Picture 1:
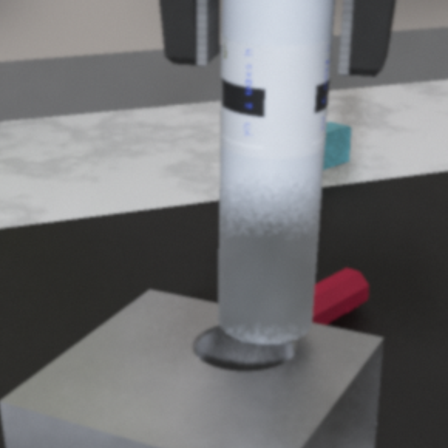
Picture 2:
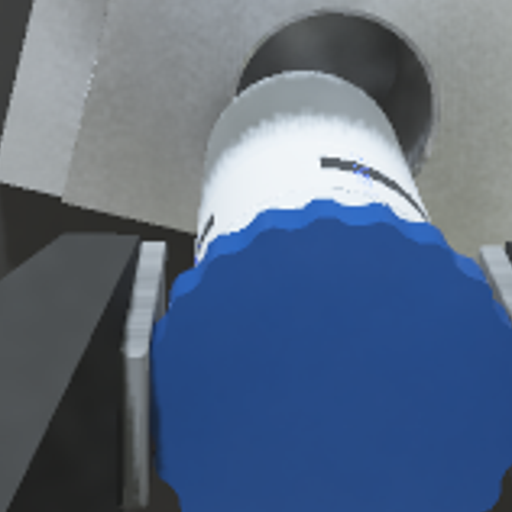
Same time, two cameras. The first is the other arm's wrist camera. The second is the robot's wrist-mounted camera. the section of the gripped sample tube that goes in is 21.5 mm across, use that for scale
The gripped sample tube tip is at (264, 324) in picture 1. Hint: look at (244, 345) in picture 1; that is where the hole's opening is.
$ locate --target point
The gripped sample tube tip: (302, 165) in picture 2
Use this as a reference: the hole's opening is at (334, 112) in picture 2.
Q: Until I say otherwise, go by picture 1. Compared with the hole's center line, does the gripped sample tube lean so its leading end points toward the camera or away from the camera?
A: Away
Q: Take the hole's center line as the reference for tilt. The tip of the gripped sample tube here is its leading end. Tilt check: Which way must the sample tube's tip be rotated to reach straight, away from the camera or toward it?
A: The tip must be rotated 2.0° toward the camera.
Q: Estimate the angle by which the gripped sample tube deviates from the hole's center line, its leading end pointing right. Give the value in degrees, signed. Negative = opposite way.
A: -1.4
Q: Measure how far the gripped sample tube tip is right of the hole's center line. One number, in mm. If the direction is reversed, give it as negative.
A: +5
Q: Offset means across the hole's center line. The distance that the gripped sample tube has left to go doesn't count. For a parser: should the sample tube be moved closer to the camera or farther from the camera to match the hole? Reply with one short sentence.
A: It should be moved closer to the camera.
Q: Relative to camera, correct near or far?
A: Near
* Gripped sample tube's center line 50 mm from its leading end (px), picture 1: (273, 108)
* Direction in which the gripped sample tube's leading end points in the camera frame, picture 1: [0.00, 0.86, 0.50]
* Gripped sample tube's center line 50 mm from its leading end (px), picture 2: (317, 275)
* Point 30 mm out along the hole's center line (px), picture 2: (356, 173)
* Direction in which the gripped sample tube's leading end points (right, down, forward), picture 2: [0.01, -0.19, 0.98]
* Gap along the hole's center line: 3 mm
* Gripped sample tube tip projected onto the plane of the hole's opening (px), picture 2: (300, 159)
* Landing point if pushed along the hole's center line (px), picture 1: (264, 336)
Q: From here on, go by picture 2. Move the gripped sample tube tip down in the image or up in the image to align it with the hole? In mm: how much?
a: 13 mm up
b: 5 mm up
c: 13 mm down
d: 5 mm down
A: b
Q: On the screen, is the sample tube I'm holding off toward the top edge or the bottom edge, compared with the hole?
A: bottom
